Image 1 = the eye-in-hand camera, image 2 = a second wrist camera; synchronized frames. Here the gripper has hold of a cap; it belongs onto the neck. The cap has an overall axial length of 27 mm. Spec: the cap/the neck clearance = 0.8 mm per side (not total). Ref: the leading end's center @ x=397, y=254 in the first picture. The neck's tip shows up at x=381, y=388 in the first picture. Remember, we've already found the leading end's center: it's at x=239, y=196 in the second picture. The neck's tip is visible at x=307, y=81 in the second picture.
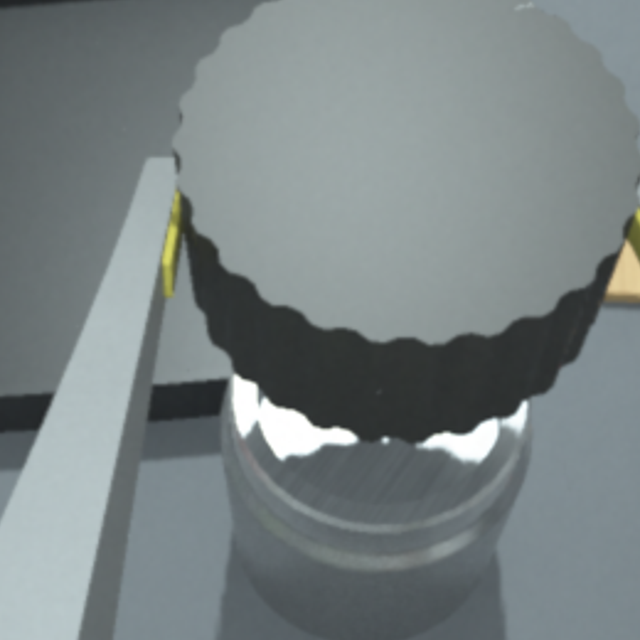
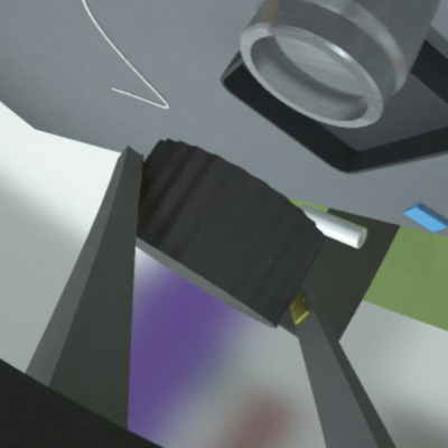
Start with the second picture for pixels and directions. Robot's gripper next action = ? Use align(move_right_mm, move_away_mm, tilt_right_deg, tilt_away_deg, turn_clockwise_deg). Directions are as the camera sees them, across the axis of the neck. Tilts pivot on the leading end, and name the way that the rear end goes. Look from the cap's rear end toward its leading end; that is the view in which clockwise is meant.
align(-0.1, 0.5, 0, 0, 0)
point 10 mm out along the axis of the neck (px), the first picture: x=384, y=362
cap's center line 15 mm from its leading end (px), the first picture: x=404, y=192
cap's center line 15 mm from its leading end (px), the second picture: x=212, y=240
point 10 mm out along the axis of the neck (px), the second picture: x=293, y=105
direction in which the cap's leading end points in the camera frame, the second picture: [0.54, -0.80, 0.26]
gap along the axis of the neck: 44 mm
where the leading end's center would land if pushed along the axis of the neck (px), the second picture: x=308, y=80
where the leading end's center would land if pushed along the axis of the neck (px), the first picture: x=381, y=391
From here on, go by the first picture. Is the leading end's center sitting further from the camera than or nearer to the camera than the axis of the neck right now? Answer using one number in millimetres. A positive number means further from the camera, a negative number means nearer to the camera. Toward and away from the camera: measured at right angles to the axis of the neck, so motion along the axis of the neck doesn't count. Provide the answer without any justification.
-1
